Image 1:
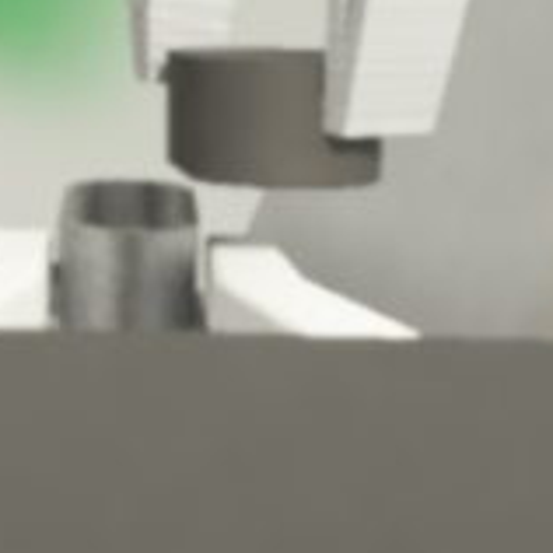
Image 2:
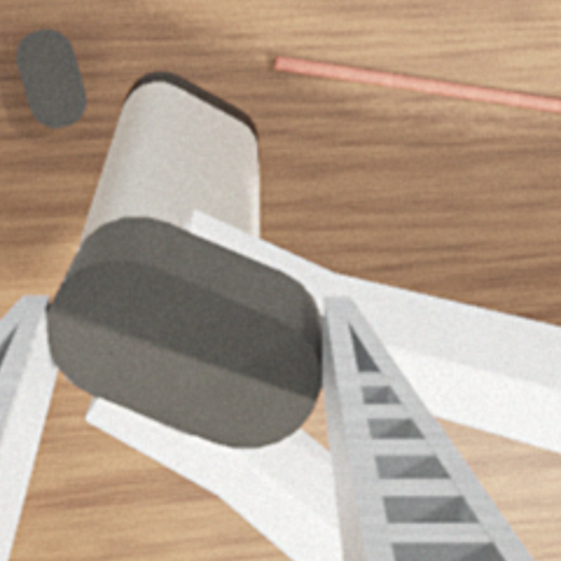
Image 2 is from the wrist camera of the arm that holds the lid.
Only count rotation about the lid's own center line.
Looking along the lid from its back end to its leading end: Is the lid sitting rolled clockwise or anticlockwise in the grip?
Clockwise

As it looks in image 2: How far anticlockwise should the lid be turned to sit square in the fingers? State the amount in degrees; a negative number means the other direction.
+23

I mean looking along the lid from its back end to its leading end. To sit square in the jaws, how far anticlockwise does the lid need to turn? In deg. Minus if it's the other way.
+23

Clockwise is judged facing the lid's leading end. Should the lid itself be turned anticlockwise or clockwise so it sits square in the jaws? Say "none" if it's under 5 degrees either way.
Clockwise
